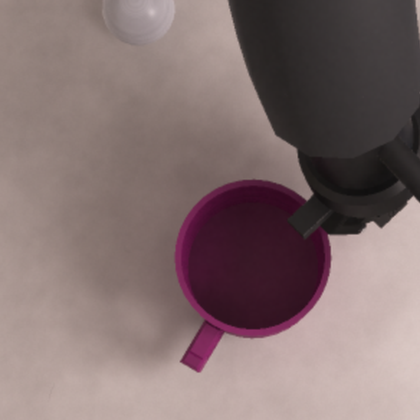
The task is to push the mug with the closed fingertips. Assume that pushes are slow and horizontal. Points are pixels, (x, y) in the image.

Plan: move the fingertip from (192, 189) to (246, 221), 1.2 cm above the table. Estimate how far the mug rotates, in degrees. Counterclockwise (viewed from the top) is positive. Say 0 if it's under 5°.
-14
